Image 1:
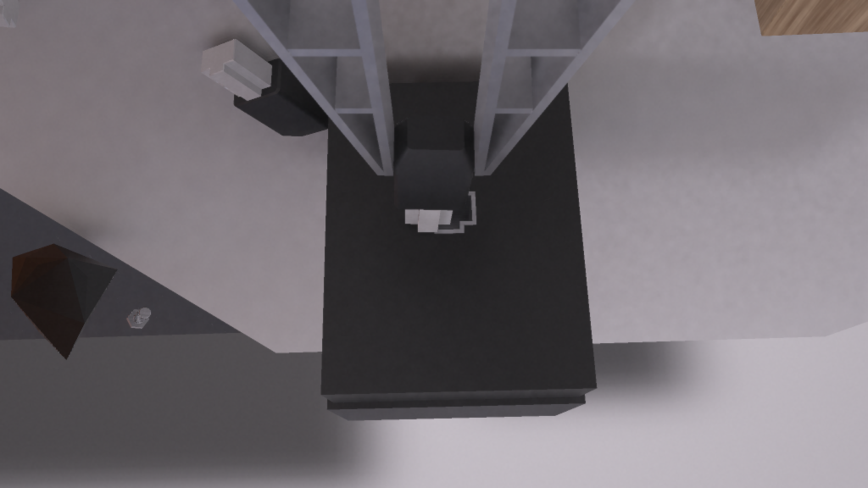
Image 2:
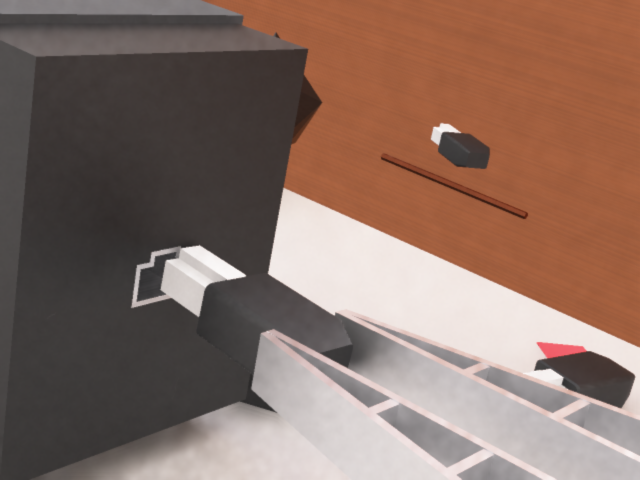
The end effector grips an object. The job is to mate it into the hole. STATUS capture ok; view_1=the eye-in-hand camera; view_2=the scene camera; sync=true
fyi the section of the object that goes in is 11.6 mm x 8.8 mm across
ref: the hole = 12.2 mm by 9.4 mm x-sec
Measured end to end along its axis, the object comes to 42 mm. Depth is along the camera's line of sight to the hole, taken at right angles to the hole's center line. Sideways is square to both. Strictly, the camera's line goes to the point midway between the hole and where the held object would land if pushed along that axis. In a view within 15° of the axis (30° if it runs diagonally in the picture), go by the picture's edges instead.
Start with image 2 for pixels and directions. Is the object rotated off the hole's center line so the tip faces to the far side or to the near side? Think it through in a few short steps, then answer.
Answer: If it were straight, the object would be seen about 49° from end-on
It's seen about 47° from end-on
Its back end leans 49 - 47 = 2° to the near side, so its tip points to the far side
Final answer: Far side
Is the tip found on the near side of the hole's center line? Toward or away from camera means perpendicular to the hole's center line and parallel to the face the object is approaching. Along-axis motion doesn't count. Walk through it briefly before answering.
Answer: Image 2: tip at (184,270), hole at (162,280)
Image 1: tip at (427,212), hole at (448,208)
Let g be the gap along the axis, d the offset away from image 2's camera, and s the offset downward in image 2
s ≈ -4.0 mm
In image 2 it looks 3.0 mm out along the axis: 0.75 g + 0.67 d + 0.01 s = 3.0
In image 1 it looks -5.4 mm across the axis (right is positive): -0.88 d + 0.47 s = -5.4
Solving: g = 0.5 mm, d = 4.0 mm
Final answer: No
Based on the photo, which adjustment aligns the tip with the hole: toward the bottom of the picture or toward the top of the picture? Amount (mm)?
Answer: Down, 4.0 mm
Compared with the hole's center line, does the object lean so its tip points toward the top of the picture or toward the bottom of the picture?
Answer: Up
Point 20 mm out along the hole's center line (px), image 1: (450,177)
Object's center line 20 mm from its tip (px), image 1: (430,180)
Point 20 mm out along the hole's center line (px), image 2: (229,320)
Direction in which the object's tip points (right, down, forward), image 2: [-0.69, -0.40, 0.60]
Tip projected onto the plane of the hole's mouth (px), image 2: (183,269)
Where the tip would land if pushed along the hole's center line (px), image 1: (427,213)
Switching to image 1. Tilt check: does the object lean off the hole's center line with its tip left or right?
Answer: Left
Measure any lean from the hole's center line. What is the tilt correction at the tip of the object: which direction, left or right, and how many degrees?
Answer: Right, 3°
